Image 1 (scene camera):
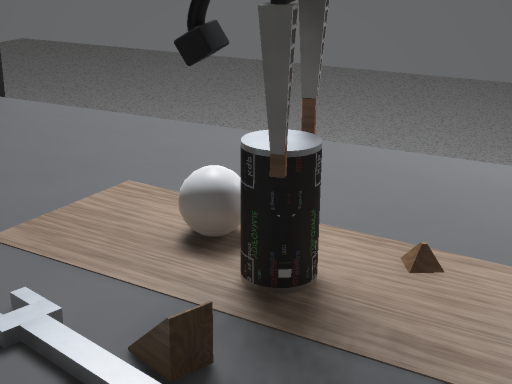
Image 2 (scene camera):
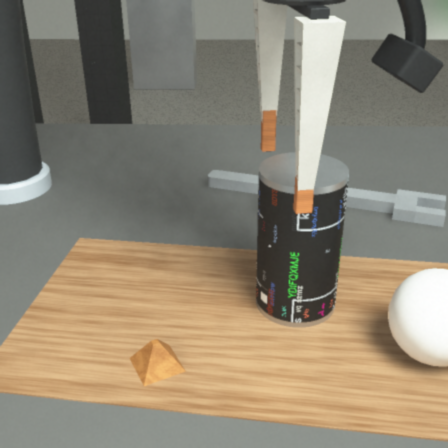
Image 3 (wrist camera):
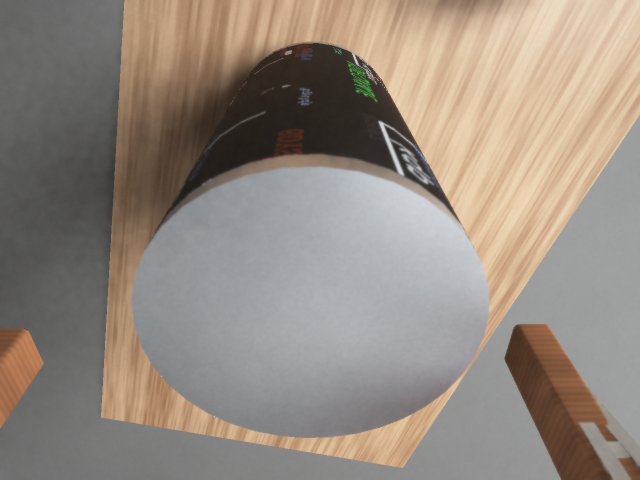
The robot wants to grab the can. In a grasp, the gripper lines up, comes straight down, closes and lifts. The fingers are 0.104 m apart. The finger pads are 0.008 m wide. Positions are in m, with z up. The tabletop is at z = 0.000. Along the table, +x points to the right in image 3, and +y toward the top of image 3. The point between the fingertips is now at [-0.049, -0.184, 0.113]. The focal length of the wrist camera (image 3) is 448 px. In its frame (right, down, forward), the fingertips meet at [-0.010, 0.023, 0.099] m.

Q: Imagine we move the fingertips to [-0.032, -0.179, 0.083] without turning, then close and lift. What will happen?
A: It's held firmly, and lifts cleanly.

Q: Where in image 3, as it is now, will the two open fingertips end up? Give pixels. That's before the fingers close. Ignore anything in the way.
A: [151, 253] and [533, 250]

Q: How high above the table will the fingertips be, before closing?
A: 0.083 m
